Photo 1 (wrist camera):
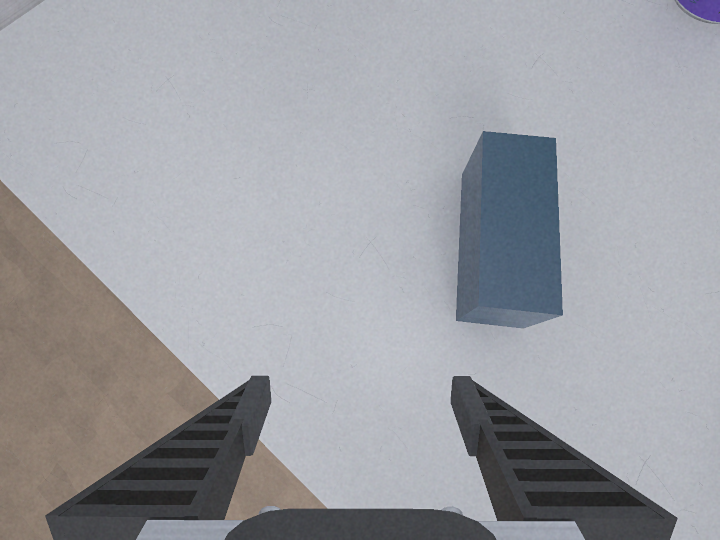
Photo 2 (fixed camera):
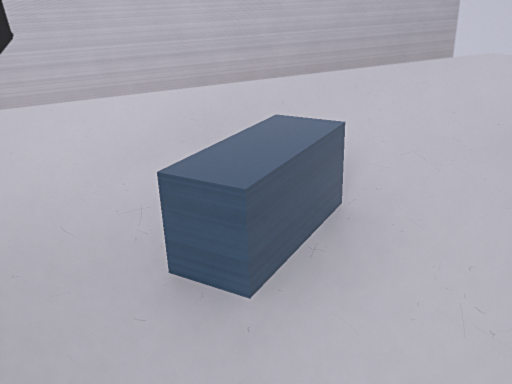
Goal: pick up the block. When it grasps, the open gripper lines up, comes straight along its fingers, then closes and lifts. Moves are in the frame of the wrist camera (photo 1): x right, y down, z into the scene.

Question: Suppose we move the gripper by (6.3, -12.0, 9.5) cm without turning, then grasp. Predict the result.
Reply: A finger hits the block on the way in.

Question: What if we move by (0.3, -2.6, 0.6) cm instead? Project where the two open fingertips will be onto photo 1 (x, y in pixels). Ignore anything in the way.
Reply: (282, 313) and (454, 313)

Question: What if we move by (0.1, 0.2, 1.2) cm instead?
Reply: (279, 384) and (445, 384)

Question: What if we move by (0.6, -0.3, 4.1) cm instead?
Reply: (305, 353) and (442, 353)

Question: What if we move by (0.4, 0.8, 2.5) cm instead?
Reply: (293, 388) and (445, 389)
